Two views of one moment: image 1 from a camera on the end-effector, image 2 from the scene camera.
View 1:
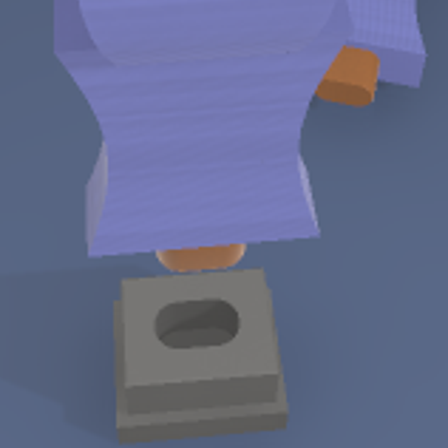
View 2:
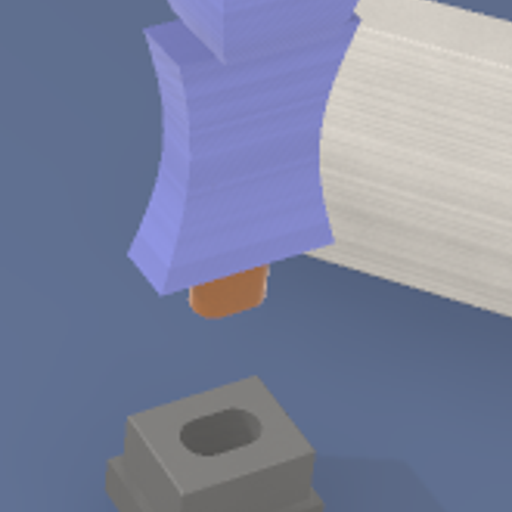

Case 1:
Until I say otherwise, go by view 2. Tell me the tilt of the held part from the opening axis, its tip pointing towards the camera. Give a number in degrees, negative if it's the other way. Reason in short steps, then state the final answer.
Tip at (226, 299)
50 mm back along its center line: (250, 57)
If it were straight, that would be at (254, 63)
The difference has a component of 5.2 px away from the camera
At about 3.69 px/mm, that's 5.2 / 3.69 = 1.4 mm
Its top leans asin(1.4 / 50) = 2° that way, so its tip points towards the camera
Answer: 2
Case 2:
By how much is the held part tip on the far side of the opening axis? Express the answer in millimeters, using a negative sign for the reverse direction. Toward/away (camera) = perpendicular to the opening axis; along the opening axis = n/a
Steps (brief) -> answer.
View 2: tip at (226, 299), opening at (221, 432)
View 1: tip at (200, 248), opening at (197, 323)
Let g be the gap along the axis, d the offset away from view 2's camera, and s the offset to the right in view 2
s ≈ -1.7 mm
In view 2 it looks 21.8 mm out along the axis: 0.72 g + 0.7 d = 21.8
In view 1 it looks 11.1 mm out along the axis: 0.45 g - 0.77 d + 0.45 s = 11.1
Solving: g = 28.9 mm, d = 1.5 mm
Answer: 1.5
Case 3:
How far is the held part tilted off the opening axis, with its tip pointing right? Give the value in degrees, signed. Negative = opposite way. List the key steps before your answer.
Tip at (226, 299)
50 mm back along its center line: (250, 57)
If it were straight, that would be at (254, 63)
The difference has a component of 5.4 px left
At about 6.26 px/mm, that's 5.4 / 6.26 = 0.9 mm
Its top leans asin(0.9 / 50) = 1° that way, so its tip points right
Answer: 1
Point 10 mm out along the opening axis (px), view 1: (196, 295)
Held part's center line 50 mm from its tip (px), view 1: (200, 40)
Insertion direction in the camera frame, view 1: [0.00, 0.72, 0.70]
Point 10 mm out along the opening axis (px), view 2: (226, 389)
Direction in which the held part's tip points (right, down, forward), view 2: [-0.03, 0.88, 0.48]
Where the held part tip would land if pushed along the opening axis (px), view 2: (212, 423)
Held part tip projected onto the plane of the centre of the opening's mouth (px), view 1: (200, 335)
